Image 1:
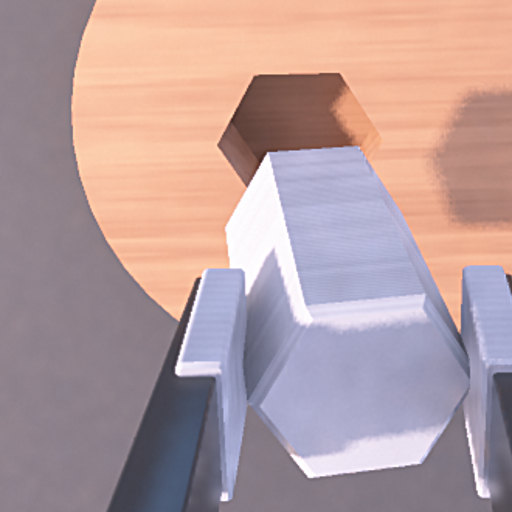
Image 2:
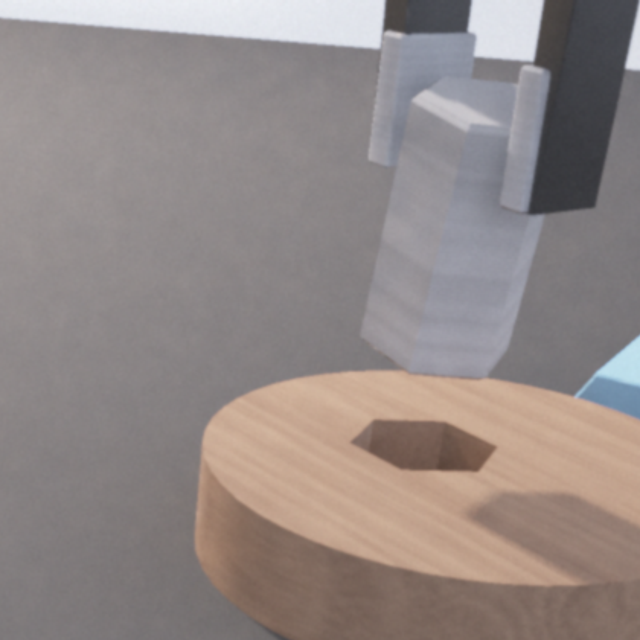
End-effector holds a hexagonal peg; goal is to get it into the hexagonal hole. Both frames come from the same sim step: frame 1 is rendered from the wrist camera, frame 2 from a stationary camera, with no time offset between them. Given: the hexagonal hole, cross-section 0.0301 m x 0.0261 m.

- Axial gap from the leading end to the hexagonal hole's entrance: 22 mm
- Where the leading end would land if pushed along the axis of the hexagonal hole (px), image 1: (317, 166)
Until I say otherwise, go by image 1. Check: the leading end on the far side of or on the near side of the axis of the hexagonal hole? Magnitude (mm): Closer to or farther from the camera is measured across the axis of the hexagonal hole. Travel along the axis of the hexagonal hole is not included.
Far side, 4 mm
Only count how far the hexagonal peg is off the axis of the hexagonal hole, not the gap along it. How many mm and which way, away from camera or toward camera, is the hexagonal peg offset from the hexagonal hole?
4 mm away from the camera.
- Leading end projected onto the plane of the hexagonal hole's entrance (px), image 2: (417, 454)
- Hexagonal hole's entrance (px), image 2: (424, 444)
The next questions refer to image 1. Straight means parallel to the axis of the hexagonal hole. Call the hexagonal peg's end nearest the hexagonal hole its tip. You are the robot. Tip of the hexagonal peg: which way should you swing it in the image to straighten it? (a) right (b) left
a
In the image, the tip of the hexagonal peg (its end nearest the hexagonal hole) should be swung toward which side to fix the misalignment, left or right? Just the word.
right
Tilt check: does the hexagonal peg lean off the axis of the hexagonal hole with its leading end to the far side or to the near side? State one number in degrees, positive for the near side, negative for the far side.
1
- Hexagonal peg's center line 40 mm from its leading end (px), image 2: (483, 146)
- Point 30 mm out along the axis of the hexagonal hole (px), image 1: (291, 211)
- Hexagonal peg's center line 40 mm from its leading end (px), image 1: (356, 357)
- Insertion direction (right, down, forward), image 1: [-0.02, -0.33, 0.94]
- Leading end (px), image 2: (432, 348)
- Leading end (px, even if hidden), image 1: (313, 216)
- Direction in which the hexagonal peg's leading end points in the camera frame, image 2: [-0.13, 0.81, 0.58]
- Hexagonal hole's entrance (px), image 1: (300, 143)
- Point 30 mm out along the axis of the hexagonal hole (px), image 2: (445, 298)
